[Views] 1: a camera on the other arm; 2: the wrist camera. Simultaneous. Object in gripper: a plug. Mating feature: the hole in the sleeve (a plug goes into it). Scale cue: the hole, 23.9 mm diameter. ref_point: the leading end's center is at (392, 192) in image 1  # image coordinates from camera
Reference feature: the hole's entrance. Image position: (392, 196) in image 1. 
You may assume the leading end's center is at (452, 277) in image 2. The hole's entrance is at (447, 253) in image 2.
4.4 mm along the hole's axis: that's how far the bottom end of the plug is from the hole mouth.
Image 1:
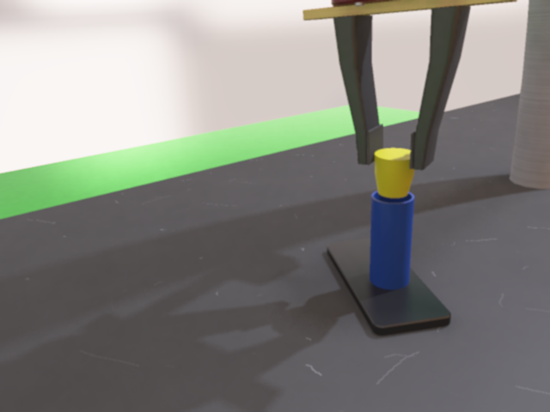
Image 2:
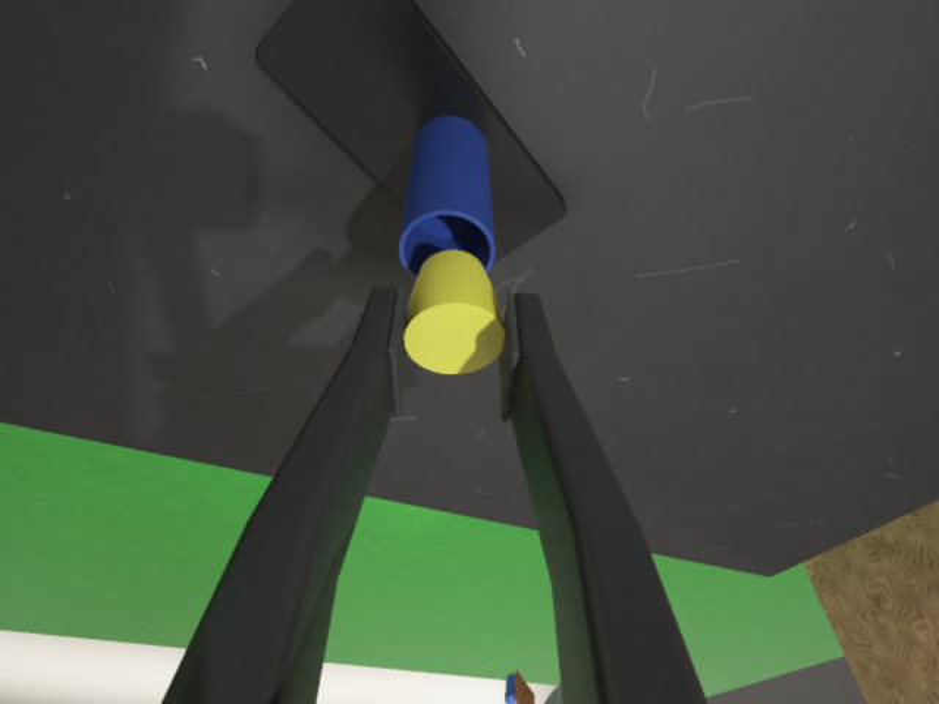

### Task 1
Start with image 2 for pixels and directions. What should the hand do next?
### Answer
Swing the plug's rear end 2° left, pivoting on its leading end. Move the plug 1.6 mm left and 4.8 mm toward the camera. Then guide it straight in.
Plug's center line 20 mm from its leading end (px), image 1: (395, 161)
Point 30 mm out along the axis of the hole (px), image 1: (394, 150)
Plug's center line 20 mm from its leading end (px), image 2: (454, 327)
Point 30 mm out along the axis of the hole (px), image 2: (444, 327)
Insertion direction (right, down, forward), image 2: [-0.01, -0.72, 0.70]
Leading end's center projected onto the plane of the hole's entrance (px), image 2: (452, 267)
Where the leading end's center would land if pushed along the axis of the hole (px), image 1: (392, 199)
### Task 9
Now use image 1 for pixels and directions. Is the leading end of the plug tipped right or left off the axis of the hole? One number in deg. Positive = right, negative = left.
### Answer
-2
